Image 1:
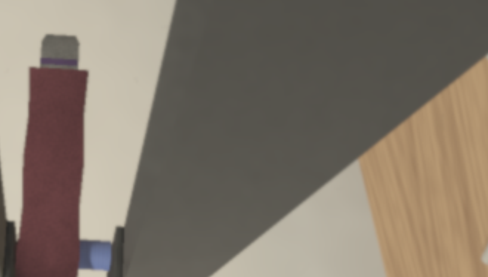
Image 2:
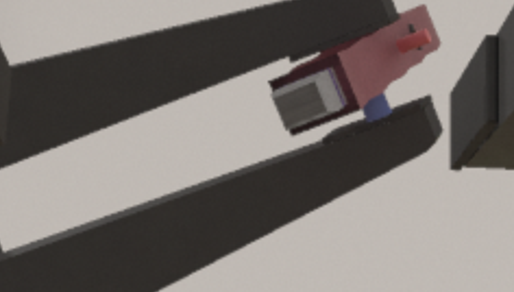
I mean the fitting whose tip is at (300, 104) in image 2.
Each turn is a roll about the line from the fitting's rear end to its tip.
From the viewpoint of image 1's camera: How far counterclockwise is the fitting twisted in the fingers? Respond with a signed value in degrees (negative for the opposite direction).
-1
